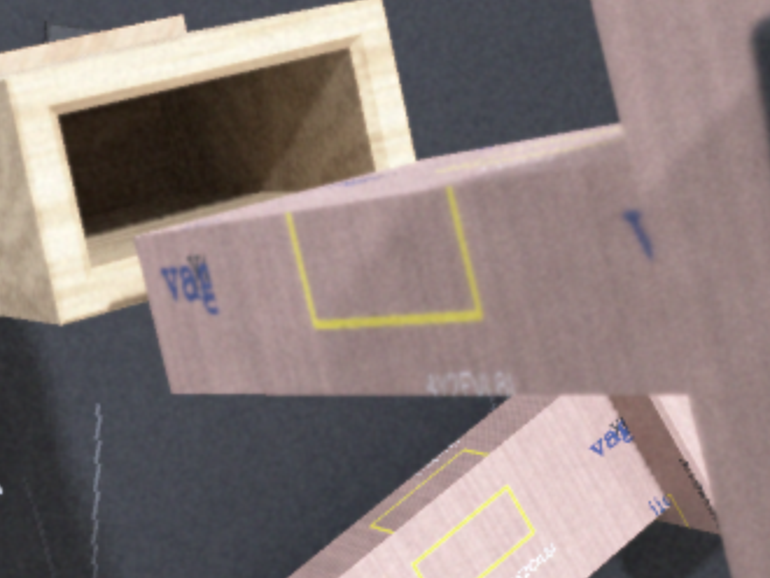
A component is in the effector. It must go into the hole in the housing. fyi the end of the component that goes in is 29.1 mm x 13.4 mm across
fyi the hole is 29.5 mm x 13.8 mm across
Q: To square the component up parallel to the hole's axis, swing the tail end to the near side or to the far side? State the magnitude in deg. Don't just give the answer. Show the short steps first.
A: If it were straight, the component would be seen about 26° from end-on
It's seen about 28° from end-on
Its tail end leans 28 - 26 = 2° to the far side, so its leading end points to the near side
So: 2° to the near side
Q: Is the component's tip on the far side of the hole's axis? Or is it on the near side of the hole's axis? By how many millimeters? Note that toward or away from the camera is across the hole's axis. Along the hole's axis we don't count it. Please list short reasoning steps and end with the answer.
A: Leading end at (299, 272), hole at (228, 154)
Gap along the axis ≈ 11.0 mm
Pushed straight in, it lands at (246, 269)
Its miss has a component of 19.2 px to the far side
Scale that way ≈ 10.12 px/mm
Offset = 19.2 / 10.12 = 1.9 mm
So: 1.9 mm to the far side
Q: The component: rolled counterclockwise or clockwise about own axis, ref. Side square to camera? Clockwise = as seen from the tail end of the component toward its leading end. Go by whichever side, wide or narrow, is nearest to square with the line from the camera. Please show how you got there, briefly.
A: Across its leading end, its midline runs from (282, 203) to (316, 341)
Square to the camera, that would run from (291, 201) to (306, 343)
So it's rolled about 9° counterclockwise
So: counterclockwise
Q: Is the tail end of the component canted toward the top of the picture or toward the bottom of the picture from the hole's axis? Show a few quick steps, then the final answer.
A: Leading end at (299, 272)
50 mm back along its center line: (658, 235)
If it were straight, that would be at (632, 295)
The difference has a component of 60.0 px toward the top of the picture
At about 15.39 px/mm, that's 60.0 / 15.39 = 3.9 mm
Its tail end leans asin(3.9 / 50) = 4° that way, so its leading end points toward the bottom of the picture
So: up
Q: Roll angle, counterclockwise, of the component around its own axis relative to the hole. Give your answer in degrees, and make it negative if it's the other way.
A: 0
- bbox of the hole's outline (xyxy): [60, 46, 385, 268]
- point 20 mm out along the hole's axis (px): (326, 149)
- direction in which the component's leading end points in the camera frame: [-0.46, 0.10, 0.88]
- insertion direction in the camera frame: [-0.42, 0.02, 0.91]
